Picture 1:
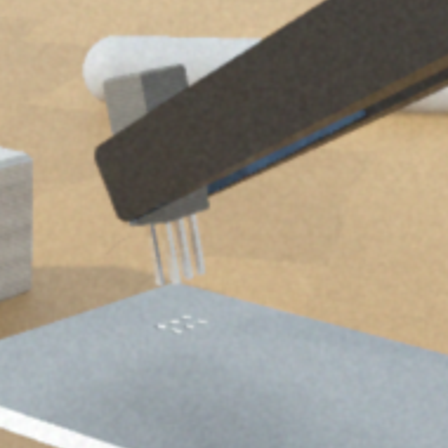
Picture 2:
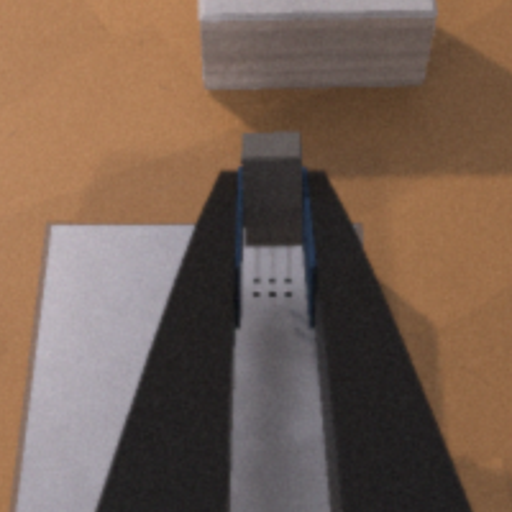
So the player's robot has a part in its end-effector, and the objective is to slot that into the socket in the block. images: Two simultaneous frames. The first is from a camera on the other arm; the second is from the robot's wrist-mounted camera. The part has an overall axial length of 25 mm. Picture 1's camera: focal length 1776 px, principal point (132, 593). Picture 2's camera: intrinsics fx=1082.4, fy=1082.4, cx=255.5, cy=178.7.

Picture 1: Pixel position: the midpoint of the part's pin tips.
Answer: (181, 279)
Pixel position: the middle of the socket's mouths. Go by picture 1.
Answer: (179, 324)
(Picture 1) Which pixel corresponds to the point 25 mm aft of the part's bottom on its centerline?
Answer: (143, 74)
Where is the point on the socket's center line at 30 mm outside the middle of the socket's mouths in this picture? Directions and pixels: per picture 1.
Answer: (190, 81)
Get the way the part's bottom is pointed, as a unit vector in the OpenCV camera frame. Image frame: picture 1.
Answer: [0.19, 0.94, 0.30]
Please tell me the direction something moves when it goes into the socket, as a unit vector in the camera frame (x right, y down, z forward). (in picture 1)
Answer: [-0.03, 0.89, 0.45]
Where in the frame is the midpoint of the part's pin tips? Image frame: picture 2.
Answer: (273, 268)
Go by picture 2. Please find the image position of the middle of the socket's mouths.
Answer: (272, 286)
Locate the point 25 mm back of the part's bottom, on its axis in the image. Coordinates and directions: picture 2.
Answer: (271, 146)
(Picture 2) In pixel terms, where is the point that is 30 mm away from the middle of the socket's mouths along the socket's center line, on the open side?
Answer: (275, 184)
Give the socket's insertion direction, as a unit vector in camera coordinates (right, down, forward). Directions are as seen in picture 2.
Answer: [0.00, 0.56, 0.83]
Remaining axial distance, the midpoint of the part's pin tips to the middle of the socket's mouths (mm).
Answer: 6 mm
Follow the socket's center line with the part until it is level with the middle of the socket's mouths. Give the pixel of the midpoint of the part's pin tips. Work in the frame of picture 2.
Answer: (272, 286)
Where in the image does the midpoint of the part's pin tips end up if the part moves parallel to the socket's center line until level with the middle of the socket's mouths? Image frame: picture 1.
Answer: (179, 324)
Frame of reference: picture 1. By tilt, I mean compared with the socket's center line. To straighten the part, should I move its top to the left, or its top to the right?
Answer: Top to the right
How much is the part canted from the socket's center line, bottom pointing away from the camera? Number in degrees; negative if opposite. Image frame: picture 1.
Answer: -8.5
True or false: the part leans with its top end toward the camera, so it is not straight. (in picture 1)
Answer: False
